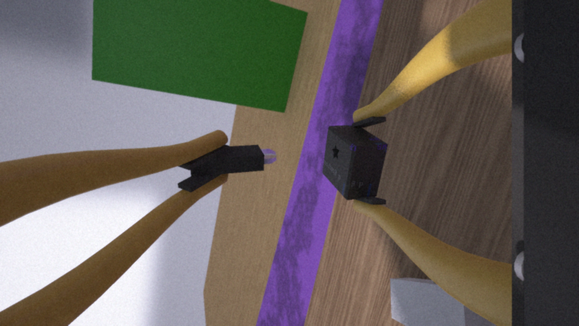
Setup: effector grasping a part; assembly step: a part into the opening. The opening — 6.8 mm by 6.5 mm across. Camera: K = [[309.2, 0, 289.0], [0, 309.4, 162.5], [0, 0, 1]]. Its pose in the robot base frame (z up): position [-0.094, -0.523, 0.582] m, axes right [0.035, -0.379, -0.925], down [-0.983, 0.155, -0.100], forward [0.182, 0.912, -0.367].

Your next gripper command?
It's lined up and straight, so slide it straight in.
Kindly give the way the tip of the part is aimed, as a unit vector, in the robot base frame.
[0.16, -0.09, -0.98]
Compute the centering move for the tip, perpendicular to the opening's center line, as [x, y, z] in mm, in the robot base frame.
[0.0, 0.0, 0.0]
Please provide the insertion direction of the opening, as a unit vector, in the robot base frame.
[0.16, -0.09, -0.98]
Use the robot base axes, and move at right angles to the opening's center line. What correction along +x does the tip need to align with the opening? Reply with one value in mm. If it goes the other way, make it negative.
0.0
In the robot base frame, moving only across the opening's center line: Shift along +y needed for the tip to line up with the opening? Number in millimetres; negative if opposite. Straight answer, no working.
0.0
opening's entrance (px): (335, 152)
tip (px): (275, 156)
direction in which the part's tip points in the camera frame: [0.95, -0.07, 0.31]
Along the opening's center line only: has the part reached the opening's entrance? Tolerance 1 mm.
no
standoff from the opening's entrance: 28.0 mm
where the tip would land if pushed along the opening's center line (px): (335, 152)
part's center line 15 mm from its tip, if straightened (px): (240, 158)
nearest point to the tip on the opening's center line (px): (275, 156)
